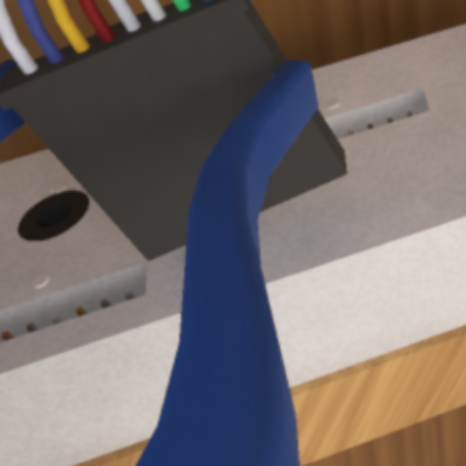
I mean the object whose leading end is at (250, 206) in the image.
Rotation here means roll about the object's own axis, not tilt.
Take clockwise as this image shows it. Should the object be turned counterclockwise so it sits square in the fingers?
no
